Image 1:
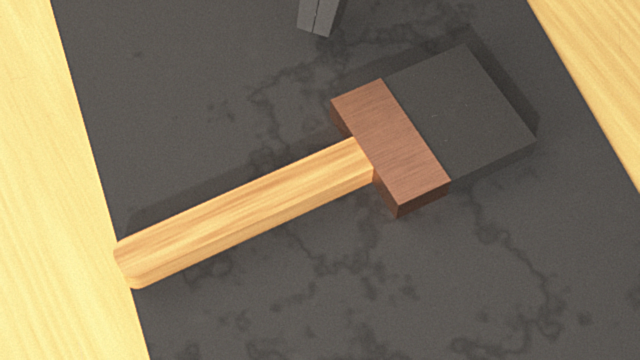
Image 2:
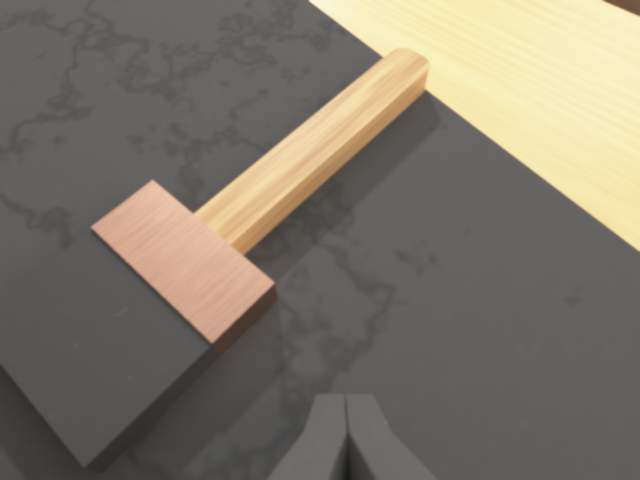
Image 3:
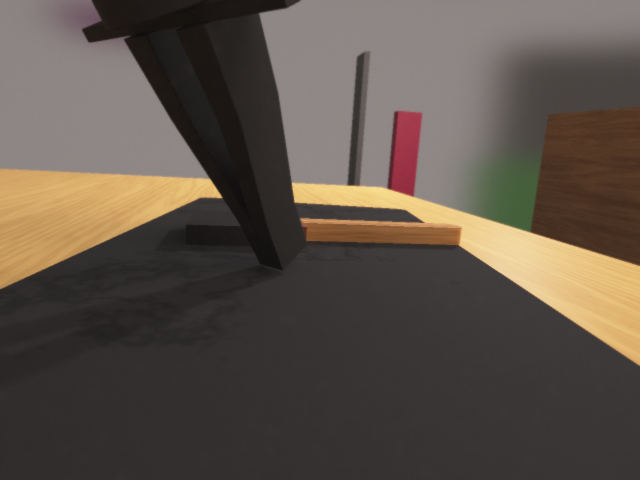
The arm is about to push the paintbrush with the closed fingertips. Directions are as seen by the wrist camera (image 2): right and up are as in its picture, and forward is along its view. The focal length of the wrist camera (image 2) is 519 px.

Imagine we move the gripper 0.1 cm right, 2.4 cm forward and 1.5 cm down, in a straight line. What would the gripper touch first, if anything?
The table

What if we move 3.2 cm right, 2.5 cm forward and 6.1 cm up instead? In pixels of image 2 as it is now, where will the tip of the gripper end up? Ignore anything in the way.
(438, 216)
